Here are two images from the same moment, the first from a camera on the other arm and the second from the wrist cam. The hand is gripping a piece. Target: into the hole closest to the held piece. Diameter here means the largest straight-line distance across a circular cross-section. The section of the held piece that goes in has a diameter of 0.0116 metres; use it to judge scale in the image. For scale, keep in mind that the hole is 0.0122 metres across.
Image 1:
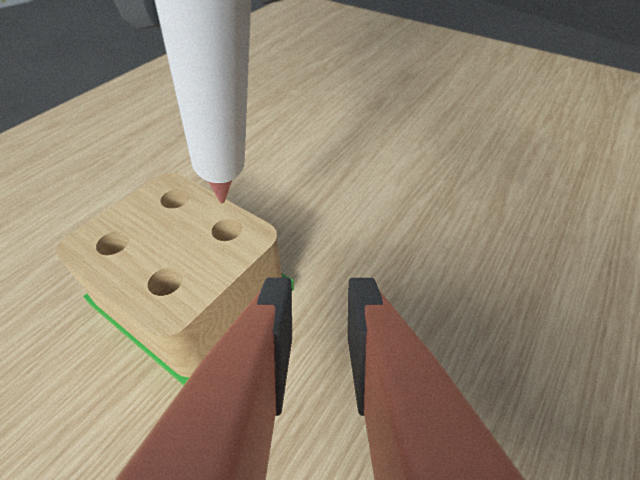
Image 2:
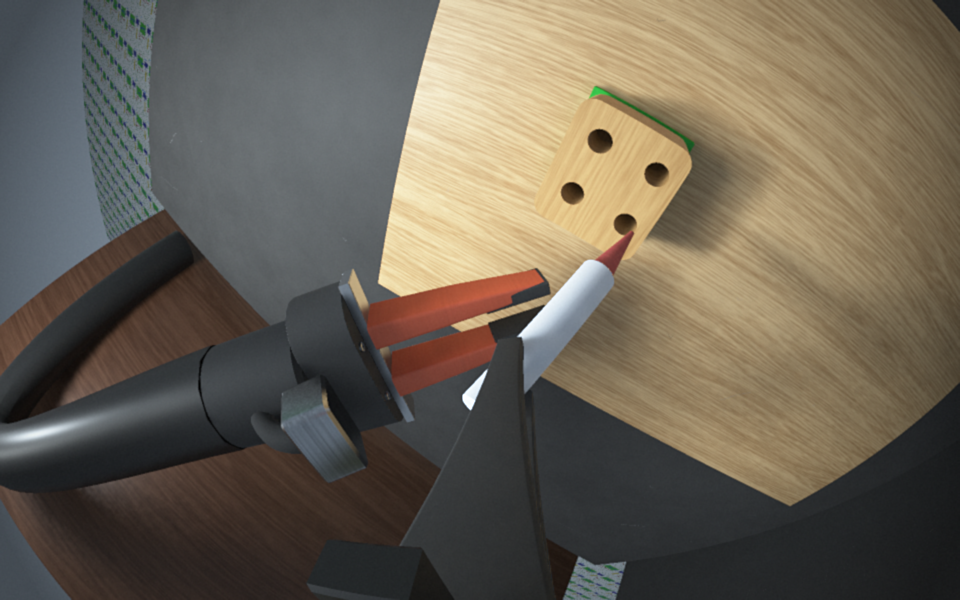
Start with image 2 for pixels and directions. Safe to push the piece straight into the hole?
No. Tilt the piece's rear end 19° to the right and 18° toward the viewer, pivoting on its tip. Move the piece 4.1 mm to the left and 1.6 mm away from the viewer. Then push it straight in.
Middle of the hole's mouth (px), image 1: (226, 229)
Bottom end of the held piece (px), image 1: (222, 200)
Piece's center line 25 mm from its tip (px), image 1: (219, 170)
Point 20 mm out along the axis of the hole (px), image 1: (216, 191)
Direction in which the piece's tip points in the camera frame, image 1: [-0.20, 0.29, 0.94]
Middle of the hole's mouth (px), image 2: (625, 224)
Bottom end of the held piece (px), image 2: (632, 232)
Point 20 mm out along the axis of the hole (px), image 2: (621, 241)
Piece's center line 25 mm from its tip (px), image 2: (606, 264)
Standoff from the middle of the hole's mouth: 11.7 mm
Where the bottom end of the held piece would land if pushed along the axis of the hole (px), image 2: (633, 223)
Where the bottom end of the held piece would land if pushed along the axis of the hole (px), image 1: (227, 221)
